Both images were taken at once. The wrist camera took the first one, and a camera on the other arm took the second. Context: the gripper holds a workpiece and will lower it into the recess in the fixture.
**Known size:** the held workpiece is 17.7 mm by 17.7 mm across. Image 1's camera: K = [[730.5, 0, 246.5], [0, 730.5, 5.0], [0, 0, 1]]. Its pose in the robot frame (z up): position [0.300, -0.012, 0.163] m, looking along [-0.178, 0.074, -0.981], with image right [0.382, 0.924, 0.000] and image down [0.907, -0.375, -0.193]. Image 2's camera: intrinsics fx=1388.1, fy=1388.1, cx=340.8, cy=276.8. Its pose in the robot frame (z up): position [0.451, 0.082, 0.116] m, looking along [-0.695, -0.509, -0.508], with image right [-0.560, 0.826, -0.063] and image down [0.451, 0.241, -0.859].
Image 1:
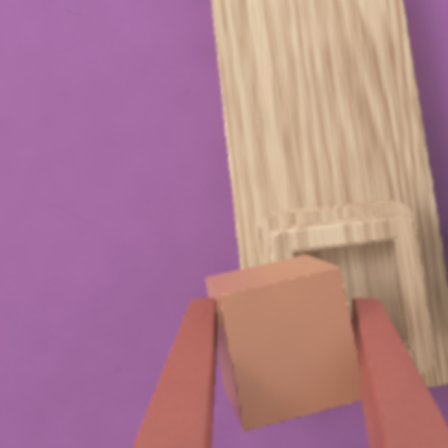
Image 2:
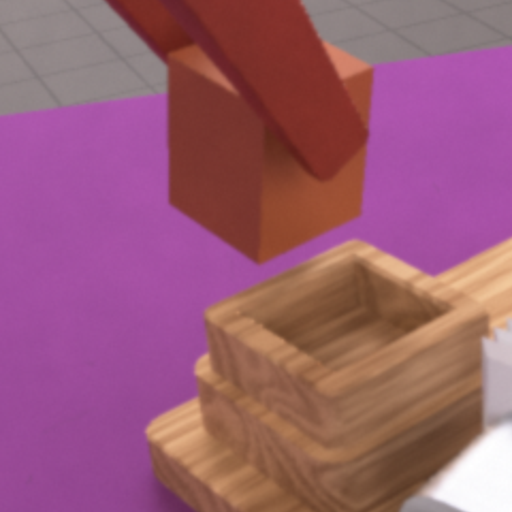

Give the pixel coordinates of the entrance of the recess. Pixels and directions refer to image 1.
[351, 300]
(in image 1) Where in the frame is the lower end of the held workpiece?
[266, 320]
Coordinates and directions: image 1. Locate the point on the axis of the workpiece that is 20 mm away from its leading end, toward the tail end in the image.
[291, 344]
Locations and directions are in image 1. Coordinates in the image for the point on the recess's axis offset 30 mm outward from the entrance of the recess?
[382, 344]
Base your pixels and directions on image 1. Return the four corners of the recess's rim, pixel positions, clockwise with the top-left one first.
[293, 252], [395, 240], [411, 349], [307, 362]
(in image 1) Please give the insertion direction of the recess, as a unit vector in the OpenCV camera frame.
[0.00, 0.19, 0.98]
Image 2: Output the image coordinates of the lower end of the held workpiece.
[264, 210]
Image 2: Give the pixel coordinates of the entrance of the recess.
[344, 308]
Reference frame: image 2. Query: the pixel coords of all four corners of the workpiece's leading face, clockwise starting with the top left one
[168, 204], [270, 160], [361, 216], [259, 266]
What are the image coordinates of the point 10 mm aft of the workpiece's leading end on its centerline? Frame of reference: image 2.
[267, 143]
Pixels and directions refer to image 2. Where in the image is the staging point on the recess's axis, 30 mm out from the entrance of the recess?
[328, 85]
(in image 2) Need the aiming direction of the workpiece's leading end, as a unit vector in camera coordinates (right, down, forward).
[-0.07, 0.81, 0.59]
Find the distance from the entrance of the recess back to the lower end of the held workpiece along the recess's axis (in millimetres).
8 mm
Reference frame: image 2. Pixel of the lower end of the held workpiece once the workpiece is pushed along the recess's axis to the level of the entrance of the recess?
[270, 264]
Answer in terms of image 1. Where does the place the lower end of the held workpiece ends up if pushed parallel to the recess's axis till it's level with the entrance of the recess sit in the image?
[265, 309]
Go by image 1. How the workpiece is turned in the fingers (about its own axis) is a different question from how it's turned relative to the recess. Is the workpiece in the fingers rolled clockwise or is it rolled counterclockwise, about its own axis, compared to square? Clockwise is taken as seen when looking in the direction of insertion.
Counterclockwise
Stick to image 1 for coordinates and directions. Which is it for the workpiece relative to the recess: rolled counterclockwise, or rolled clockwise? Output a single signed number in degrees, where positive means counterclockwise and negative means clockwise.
4
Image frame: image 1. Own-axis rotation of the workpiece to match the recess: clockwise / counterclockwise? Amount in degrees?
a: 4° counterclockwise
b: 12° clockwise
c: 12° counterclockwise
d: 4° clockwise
d
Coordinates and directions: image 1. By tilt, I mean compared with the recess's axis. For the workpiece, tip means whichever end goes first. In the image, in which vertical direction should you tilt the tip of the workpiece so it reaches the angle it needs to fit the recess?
Up
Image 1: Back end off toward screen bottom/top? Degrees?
Toward screen top, 3°
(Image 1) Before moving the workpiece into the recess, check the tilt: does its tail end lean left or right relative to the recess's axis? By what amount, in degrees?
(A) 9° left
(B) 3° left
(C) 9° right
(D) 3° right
C
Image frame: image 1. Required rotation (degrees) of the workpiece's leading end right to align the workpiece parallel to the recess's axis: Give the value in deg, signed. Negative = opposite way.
9
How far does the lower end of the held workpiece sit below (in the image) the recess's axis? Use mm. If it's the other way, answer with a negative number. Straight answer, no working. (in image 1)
2
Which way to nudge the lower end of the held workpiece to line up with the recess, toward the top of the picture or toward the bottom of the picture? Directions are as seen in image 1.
Up
